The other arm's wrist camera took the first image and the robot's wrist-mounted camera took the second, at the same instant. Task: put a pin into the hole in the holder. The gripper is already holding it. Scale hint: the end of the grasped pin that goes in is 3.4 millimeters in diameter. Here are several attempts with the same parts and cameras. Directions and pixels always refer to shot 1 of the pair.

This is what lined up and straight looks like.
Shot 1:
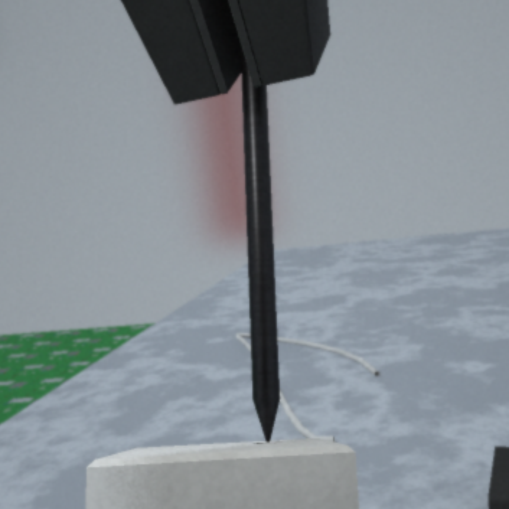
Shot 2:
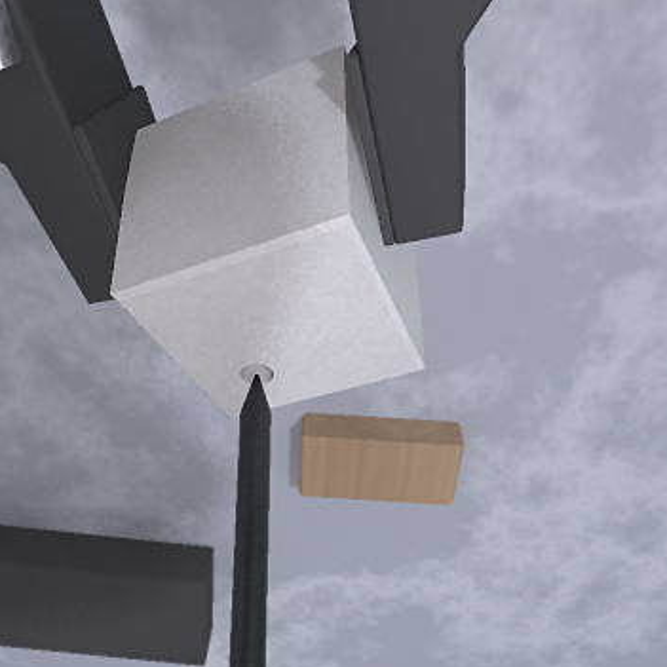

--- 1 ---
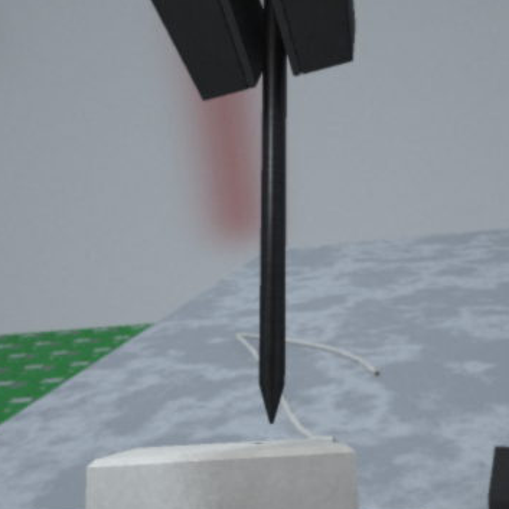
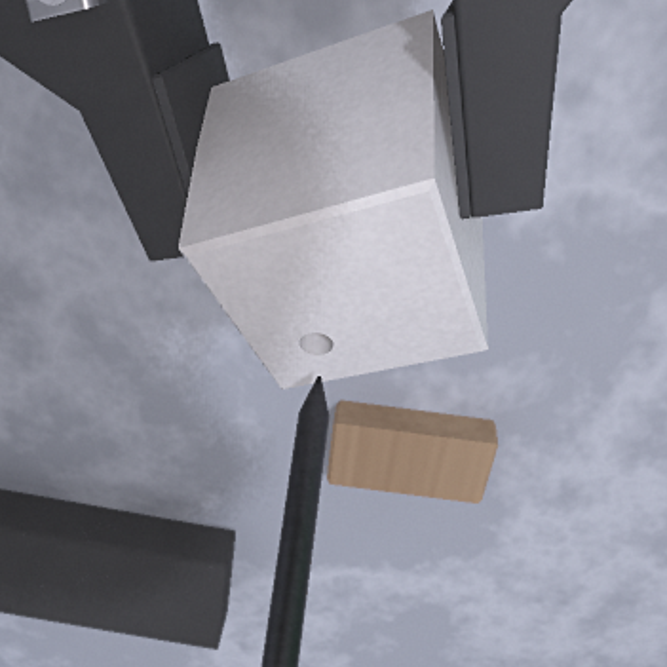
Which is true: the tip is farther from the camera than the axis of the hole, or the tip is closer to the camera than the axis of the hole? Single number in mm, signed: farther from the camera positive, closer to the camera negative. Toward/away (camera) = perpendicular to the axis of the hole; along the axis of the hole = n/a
2.9
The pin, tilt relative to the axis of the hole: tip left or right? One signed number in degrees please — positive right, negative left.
-2.8
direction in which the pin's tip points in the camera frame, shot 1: [0.00, 0.99, -0.15]

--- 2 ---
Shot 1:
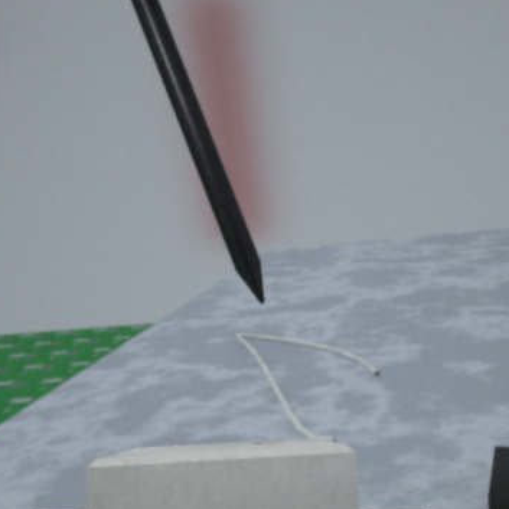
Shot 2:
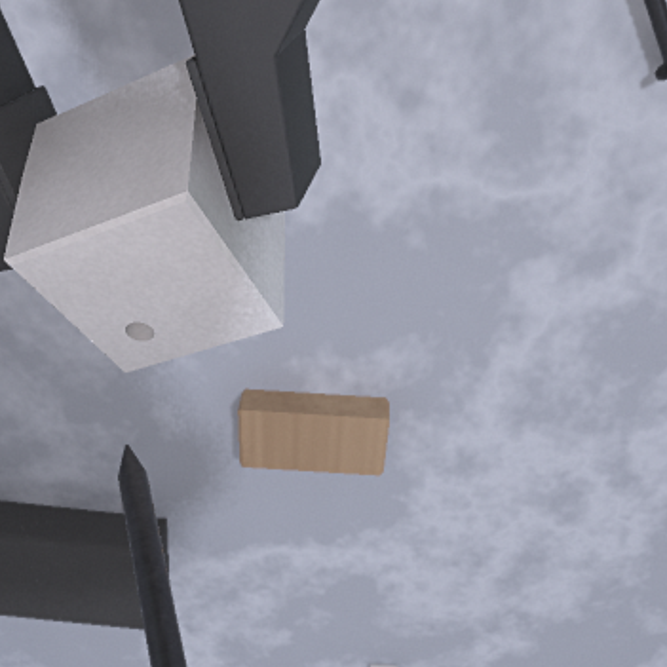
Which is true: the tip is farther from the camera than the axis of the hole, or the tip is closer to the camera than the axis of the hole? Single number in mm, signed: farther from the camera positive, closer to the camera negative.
0.1
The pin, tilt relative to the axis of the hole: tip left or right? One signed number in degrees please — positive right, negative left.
18.9
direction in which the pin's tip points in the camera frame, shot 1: [0.36, 0.93, -0.04]

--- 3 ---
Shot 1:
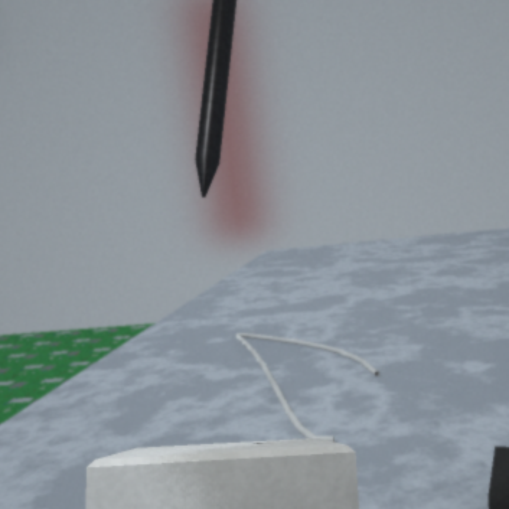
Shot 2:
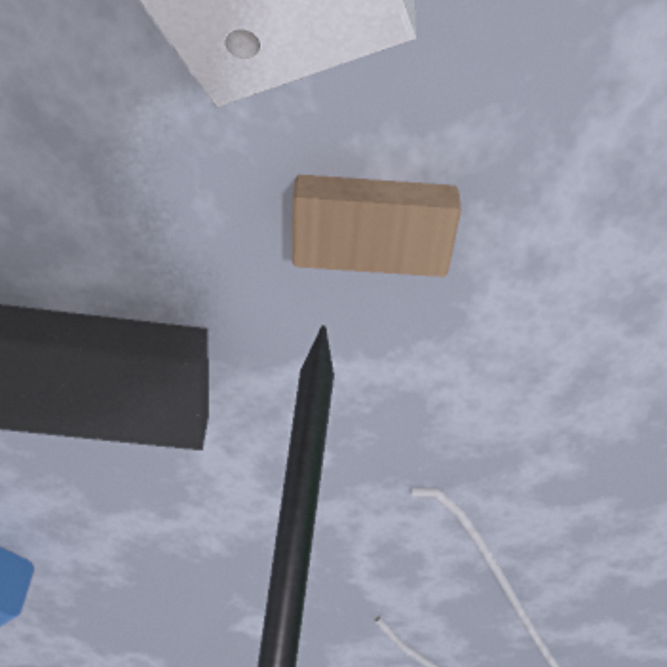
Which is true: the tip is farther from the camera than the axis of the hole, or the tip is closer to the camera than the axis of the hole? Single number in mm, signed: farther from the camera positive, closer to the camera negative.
4.2
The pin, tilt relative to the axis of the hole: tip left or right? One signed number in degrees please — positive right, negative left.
-7.2
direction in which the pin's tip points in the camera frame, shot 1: [-0.08, 0.99, -0.13]
